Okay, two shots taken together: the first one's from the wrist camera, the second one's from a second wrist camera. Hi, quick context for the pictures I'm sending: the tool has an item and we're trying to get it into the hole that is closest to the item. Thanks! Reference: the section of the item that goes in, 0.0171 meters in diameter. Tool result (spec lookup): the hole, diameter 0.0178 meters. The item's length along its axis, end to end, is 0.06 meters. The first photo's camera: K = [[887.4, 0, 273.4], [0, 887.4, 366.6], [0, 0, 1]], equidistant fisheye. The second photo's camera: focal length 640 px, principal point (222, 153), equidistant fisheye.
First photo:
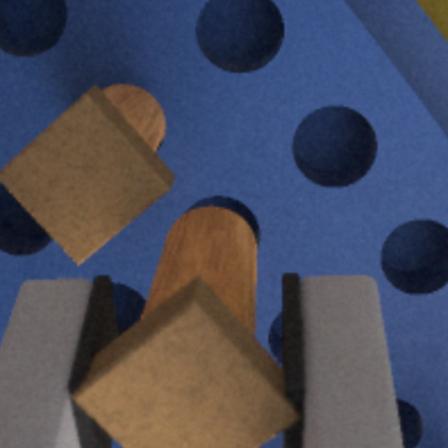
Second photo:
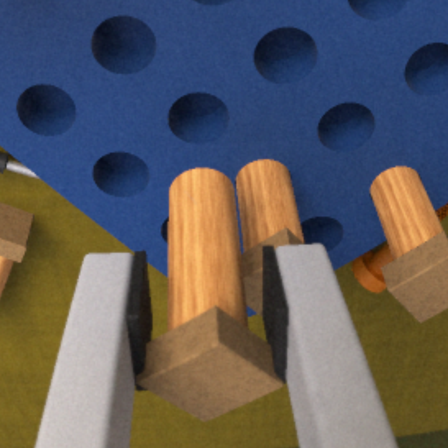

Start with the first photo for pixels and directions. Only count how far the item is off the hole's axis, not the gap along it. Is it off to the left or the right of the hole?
left
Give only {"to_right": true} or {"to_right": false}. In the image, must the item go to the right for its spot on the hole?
{"to_right": true}
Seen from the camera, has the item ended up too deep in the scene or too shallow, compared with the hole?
Too shallow
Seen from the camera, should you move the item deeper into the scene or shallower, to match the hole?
Deeper
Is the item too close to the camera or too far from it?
Too close
